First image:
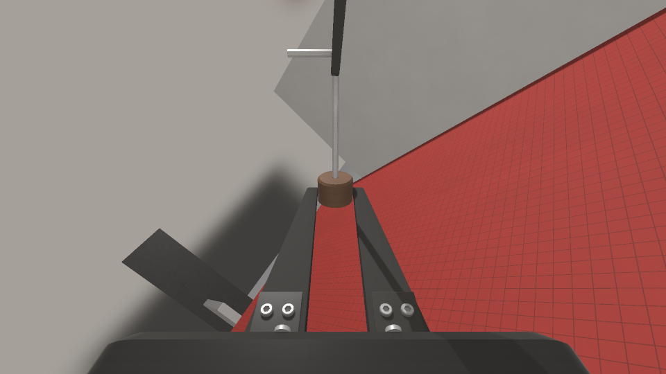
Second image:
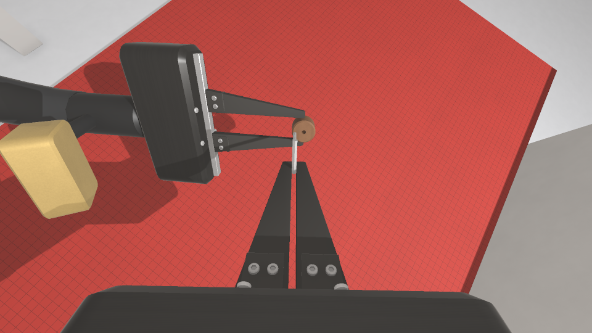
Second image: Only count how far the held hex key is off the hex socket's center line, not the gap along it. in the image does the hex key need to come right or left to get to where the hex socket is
right
